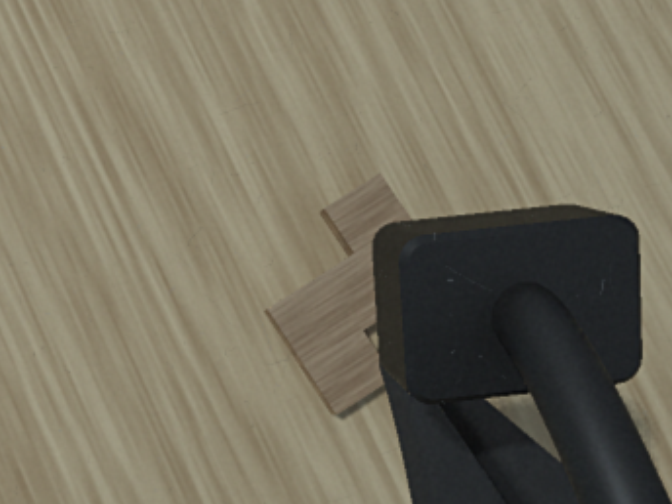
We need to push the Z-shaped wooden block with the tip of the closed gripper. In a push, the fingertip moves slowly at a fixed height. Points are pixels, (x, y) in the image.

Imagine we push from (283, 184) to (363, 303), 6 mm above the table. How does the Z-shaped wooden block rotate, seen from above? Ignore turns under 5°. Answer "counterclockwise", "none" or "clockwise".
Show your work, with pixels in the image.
In the image, it goes mostly down.
The center of mass is at (355, 293).
The push's line passes through the center of mass.
Pushing down, through the center of mass, slides it with almost no turn.
Answer: none
